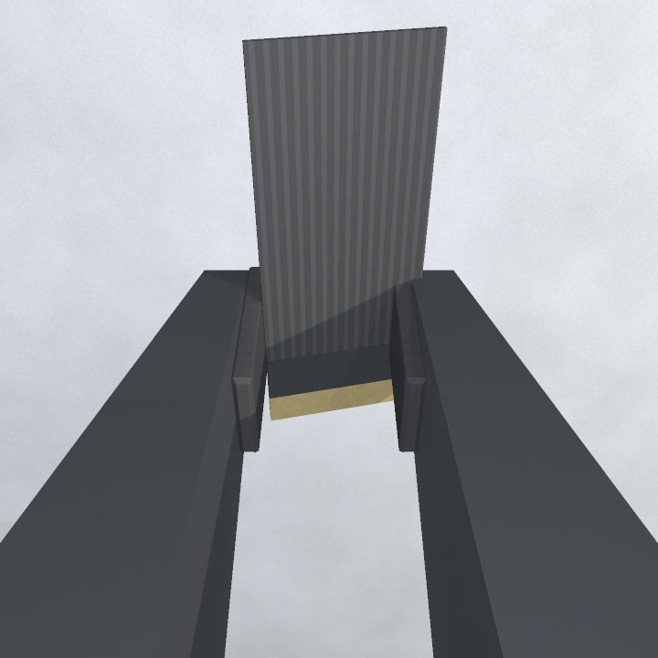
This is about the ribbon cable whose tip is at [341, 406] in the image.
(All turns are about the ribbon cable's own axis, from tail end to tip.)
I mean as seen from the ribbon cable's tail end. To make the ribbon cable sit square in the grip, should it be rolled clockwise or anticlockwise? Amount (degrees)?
13 degrees clockwise
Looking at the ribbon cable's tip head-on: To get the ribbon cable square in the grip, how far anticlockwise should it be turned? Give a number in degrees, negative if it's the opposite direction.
13
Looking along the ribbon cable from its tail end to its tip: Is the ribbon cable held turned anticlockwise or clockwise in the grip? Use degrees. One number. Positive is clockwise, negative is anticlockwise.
-13
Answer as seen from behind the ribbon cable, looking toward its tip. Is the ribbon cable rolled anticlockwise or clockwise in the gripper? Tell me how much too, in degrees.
13 degrees anticlockwise
